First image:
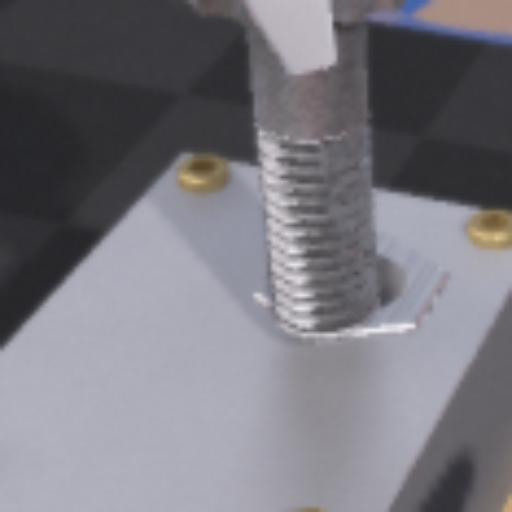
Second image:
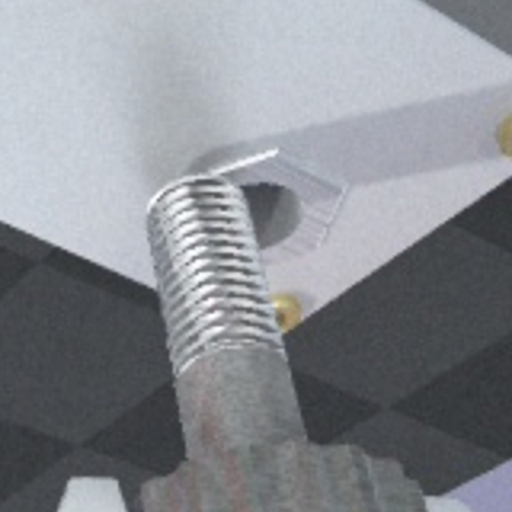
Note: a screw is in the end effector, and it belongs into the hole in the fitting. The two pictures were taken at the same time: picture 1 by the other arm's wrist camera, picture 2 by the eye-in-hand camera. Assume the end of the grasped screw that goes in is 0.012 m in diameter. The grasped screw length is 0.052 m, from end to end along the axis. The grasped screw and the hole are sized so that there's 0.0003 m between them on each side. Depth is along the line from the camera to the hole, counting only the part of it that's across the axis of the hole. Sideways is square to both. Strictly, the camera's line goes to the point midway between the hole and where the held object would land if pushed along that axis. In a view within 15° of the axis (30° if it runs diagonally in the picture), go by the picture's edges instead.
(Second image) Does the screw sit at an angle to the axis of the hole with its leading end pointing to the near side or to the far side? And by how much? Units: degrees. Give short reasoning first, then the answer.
Leading end at (194, 206)
30 mm back along its center line: (238, 411)
If it were straight, that would be at (238, 415)
The difference has a component of 3.6 px to the near side
At about 5.29 px/mm, that's 3.6 / 5.29 = 0.7 mm
Its rear end leans asin(0.7 / 30) = 1° that way, so its leading end points to the far side
=> 1° to the far side
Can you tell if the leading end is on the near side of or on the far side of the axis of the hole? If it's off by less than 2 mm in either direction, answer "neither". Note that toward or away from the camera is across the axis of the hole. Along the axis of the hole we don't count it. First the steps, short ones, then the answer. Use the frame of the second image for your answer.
The second image: leading end at (194, 206), hole at (250, 219)
The first image: leading end at (325, 311), hole at (352, 281)
Let g be the gap along the axis, d the offset away from the second image's camera, and s the offset to the right in the second image
s ≈ -5.9 mm
In the second image it looks -3.0 mm out along the axis: 0.75 g + 0.66 d + 0.02 s = -3.0
In the first image it looks -3.1 mm across the axis (right is positive): 0.87 d - 0.49 s = -3.1
Solving: g = 2.2 mm, d = -6.9 mm
=> Near side
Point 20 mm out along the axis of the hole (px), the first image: (348, 134)
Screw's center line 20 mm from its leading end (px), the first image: (315, 159)
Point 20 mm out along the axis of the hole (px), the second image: (282, 349)
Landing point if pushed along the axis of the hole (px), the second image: (192, 194)
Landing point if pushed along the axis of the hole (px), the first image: (325, 326)
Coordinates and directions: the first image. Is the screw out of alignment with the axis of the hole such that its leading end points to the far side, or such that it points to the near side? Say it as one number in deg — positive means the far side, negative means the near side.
0
